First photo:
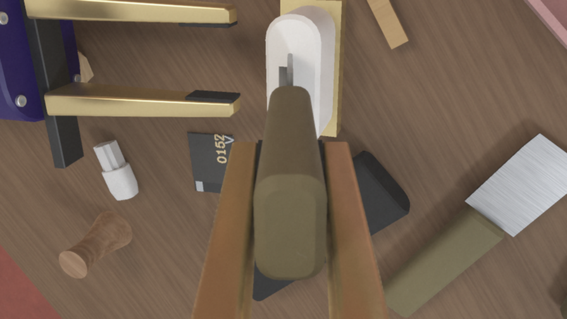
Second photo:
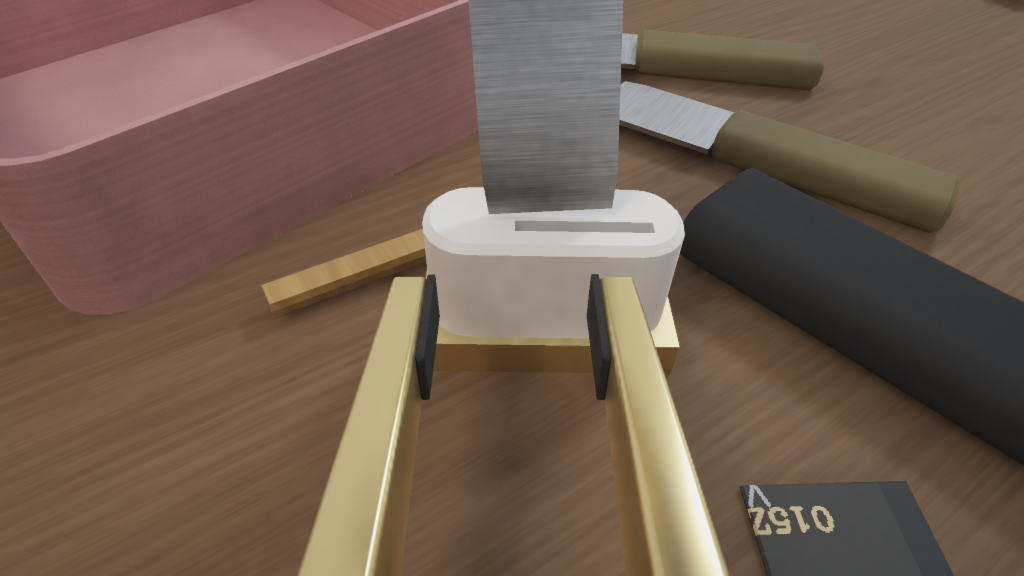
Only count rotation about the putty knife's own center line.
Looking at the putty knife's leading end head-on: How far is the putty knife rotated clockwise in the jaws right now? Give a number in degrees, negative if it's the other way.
0.0
